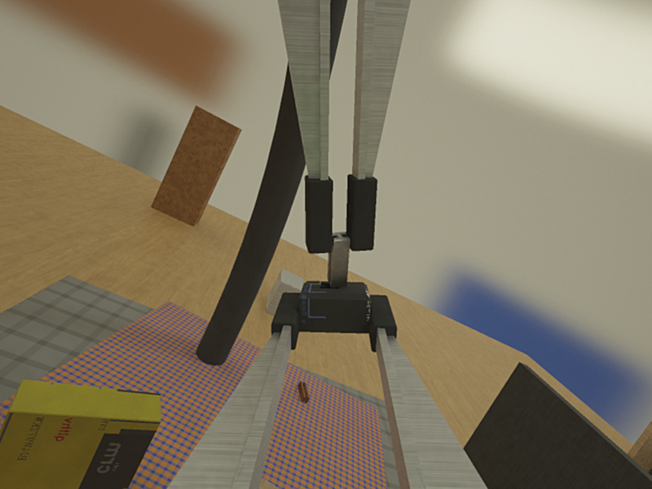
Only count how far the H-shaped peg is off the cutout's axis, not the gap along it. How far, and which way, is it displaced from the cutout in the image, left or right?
3.5 mm right

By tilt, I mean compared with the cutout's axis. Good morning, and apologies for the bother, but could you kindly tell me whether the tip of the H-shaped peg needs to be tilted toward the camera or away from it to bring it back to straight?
Toward

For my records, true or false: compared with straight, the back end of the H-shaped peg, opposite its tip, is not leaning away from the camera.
True

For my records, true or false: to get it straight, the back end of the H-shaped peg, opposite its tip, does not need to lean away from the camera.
False
